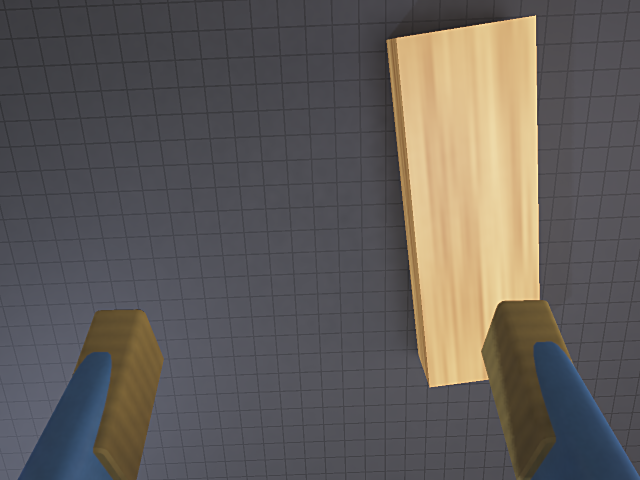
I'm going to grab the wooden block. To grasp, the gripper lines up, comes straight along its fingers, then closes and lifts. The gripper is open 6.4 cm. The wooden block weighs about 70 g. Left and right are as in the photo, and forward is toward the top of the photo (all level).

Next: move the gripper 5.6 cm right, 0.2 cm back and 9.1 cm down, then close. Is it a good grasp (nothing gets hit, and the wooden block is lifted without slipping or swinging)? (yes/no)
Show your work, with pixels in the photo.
Open fingertips: (386, 211) and (565, 207)
Their height above the table: 0.9 cm
Way in: clear.
The fingers overlap it by 1.9 cm from their tips.
Width at the pads: 4.3 cm
Once gripped, the pads press on it about 5° from head-on.
Weight: about 70 g
Center of mass: (466, 214)
The pads can hold that.
Answer: yes

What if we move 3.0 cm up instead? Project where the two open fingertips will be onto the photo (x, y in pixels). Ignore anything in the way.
(94, 443) and (554, 433)

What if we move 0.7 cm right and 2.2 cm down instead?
(213, 287) and (488, 281)

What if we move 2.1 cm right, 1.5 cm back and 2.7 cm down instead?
(275, 332) and (529, 326)

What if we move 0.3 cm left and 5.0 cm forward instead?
(104, 61) and (501, 52)
